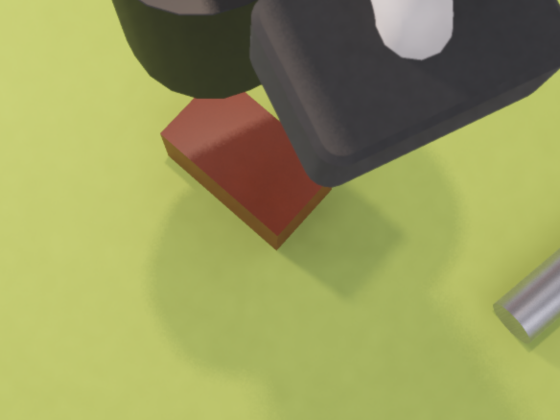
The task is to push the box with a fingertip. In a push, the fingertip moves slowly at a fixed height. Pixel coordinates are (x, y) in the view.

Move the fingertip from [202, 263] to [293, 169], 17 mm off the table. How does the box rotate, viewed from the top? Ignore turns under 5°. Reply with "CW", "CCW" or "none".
CCW
